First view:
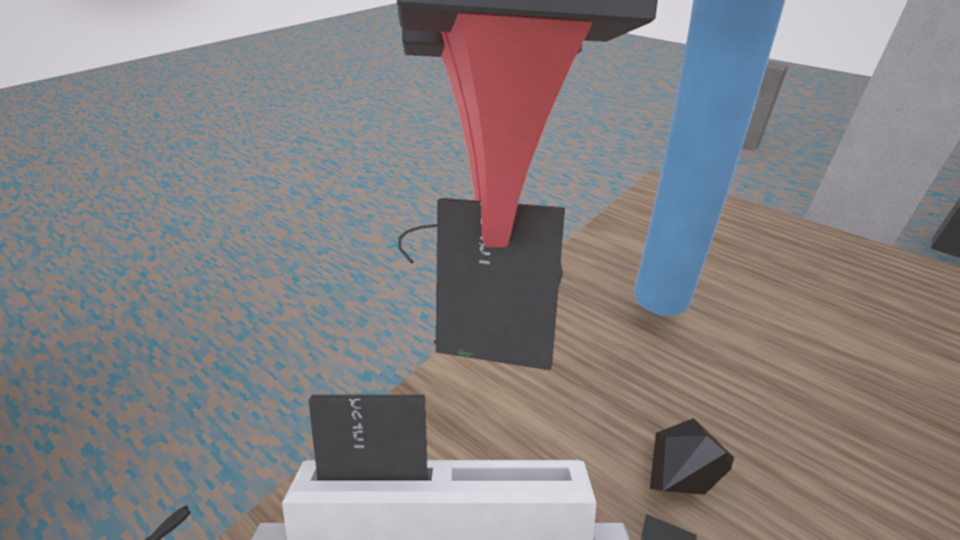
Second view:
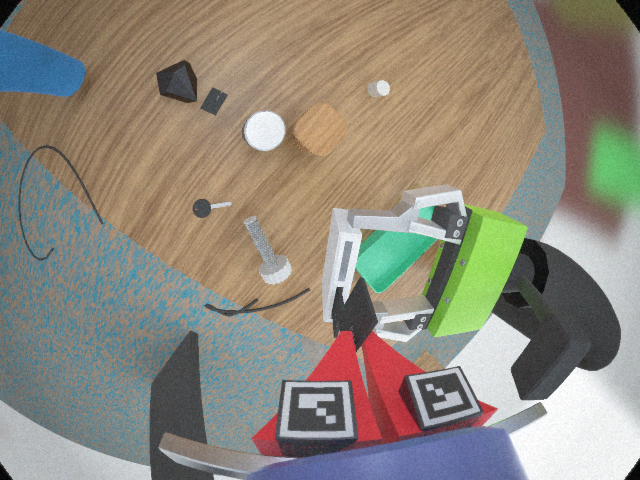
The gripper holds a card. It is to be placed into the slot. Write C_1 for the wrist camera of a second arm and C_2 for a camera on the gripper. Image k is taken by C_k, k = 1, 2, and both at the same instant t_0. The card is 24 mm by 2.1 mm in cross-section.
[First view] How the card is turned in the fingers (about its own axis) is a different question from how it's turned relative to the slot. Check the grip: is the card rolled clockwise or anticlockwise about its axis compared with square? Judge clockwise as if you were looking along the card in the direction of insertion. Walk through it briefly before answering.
Across its leading end, its midline runs from [437, 351] to [551, 368]
Square in the fingers, that would run from [433, 361] to [550, 358]
So it's rolled about 23° clockwise
=> clockwise
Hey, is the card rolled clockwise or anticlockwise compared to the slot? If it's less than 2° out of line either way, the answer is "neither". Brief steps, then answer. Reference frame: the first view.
Across its leading end, its midline runs from [437, 351] to [551, 368]
Matched to the slot, that would run from [433, 357] to [551, 361]
So it's rolled about 16° clockwise
=> clockwise
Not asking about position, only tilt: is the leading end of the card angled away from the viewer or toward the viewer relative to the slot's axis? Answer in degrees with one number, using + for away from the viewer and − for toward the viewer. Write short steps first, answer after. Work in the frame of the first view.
If it were straight, the card would be seen about 63° from end-on
It's seen about 64° from end-on
Its rear end leans 64 - 63 = 1° away from the viewer, so its leading end points toward the viewer
=> -1
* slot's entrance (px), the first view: [510, 474]
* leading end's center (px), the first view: [492, 359]
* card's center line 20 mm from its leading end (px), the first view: [497, 264]
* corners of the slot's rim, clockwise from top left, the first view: [451, 467], [569, 467], [572, 480], [450, 480]
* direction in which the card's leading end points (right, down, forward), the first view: [-0.04, 0.96, 0.27]
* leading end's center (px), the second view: [350, 297]
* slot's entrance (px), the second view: [345, 262]
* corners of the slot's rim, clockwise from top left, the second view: [345, 240], [353, 241], [344, 281], [337, 281]
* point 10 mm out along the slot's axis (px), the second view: [347, 270]
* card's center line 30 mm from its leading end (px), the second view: [359, 340]
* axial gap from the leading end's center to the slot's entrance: 28.0 mm
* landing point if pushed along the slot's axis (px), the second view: [344, 268]
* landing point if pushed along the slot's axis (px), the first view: [491, 475]
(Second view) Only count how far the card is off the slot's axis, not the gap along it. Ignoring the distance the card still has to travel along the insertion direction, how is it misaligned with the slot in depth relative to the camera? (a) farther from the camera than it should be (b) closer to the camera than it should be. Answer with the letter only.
a
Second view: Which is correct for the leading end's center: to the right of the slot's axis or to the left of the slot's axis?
left
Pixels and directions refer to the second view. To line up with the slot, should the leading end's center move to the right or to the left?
right
